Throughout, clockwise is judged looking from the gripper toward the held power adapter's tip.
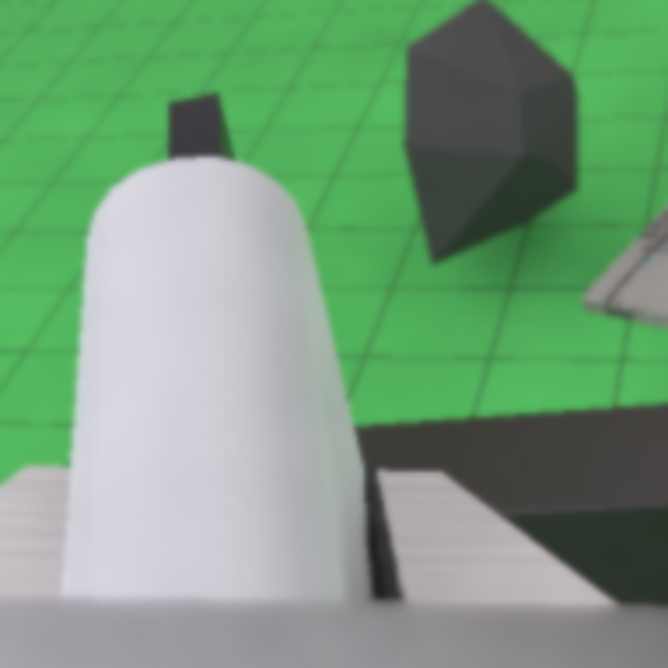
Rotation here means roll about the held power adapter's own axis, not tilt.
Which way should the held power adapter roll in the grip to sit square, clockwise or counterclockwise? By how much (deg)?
clockwise, 11.2 degrees
